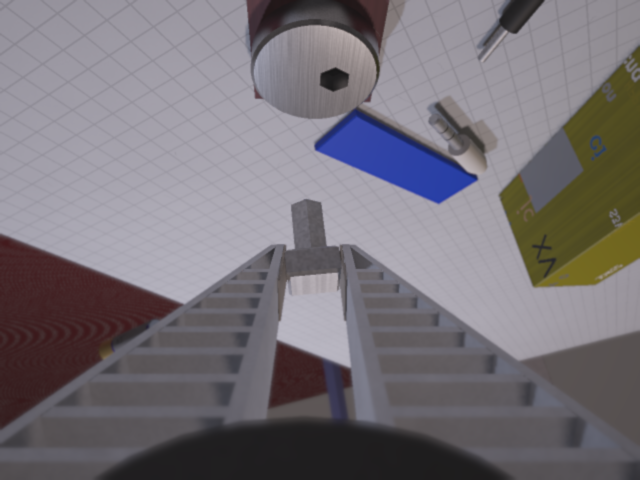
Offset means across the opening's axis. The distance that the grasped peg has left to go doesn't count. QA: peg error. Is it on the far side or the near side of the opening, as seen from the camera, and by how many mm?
Near side, 7.8 mm
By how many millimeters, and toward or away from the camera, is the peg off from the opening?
7.8 mm toward the camera.
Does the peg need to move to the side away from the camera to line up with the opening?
Yes
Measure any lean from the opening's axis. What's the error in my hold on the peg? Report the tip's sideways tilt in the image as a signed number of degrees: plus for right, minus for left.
-6°
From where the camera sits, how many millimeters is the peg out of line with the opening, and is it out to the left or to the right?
10.2 mm, to the left
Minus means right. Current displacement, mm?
10.2 mm
